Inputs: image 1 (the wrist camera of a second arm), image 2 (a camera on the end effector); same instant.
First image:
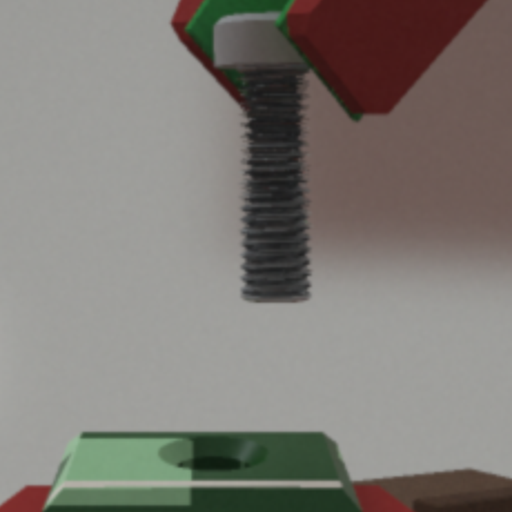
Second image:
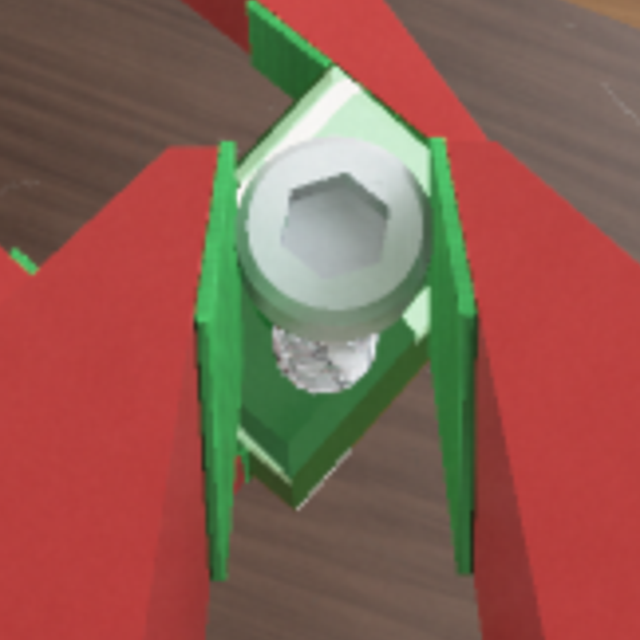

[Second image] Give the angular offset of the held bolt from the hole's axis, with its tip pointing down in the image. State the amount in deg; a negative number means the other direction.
0
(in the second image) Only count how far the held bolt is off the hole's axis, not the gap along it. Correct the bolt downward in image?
No
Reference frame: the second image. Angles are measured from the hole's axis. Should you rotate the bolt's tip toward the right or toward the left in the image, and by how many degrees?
Toward the right, 2°
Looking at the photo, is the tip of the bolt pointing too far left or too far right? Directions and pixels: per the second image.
It's pointing too far left.
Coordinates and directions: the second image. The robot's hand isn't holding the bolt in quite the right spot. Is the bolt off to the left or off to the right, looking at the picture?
It's off to the right.
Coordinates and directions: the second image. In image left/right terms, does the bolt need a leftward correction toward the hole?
Yes
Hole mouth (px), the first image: (213, 452)
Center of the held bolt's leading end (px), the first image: (276, 298)
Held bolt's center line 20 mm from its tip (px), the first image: (274, 114)
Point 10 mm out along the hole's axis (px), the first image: (213, 361)
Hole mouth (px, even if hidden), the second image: (316, 279)
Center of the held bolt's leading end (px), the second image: (323, 345)
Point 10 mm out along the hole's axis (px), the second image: (314, 245)
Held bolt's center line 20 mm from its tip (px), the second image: (330, 272)
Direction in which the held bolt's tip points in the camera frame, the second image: [-0.05, 0.29, 0.96]
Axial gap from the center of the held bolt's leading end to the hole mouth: 0.015 m
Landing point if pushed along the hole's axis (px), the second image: (325, 389)
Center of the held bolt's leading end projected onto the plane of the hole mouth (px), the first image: (273, 433)
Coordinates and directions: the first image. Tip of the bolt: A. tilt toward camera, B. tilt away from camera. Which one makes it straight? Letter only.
B
